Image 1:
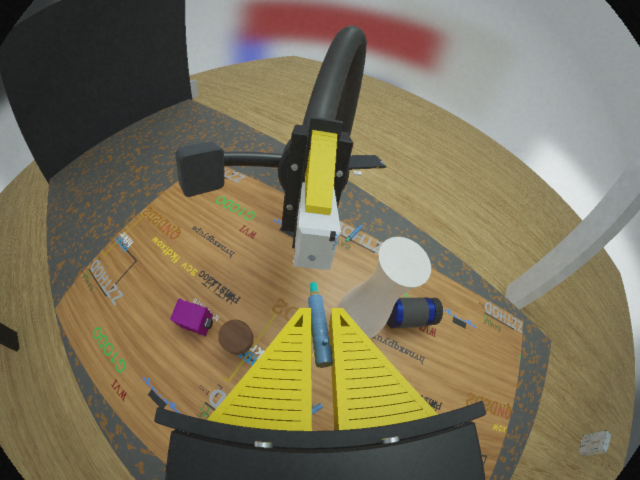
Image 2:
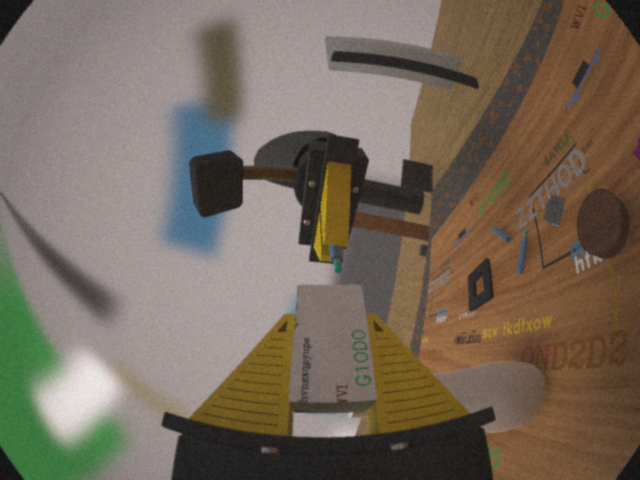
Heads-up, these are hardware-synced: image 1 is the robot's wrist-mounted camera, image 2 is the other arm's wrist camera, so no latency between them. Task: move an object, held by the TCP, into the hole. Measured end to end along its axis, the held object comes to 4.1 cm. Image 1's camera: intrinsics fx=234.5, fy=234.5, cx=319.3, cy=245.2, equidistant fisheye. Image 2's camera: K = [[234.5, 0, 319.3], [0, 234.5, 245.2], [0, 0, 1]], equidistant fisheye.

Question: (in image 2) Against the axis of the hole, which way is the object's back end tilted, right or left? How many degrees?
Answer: Left, 2 degrees
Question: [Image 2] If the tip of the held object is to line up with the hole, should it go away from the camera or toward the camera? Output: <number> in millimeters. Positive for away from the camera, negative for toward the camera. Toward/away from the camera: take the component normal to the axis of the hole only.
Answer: -1.3
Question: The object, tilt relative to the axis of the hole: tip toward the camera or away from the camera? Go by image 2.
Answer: Toward
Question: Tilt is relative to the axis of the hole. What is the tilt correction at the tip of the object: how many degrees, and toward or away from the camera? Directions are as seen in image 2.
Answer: 5° away from the camera
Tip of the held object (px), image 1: (313, 284)
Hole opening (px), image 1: (311, 257)
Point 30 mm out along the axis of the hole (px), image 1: (311, 305)
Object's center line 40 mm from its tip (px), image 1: (324, 362)
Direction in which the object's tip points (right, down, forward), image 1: [-0.12, -0.65, 0.75]
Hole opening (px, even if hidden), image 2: (337, 294)
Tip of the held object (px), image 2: (338, 270)
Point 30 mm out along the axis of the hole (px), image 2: (334, 252)
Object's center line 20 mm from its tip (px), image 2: (335, 249)
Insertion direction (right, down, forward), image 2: [0.00, 0.63, -0.78]
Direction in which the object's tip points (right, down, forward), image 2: [0.02, 0.55, -0.83]
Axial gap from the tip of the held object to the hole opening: 16.7 mm
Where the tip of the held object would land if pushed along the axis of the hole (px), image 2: (340, 295)
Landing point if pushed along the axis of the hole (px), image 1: (313, 260)
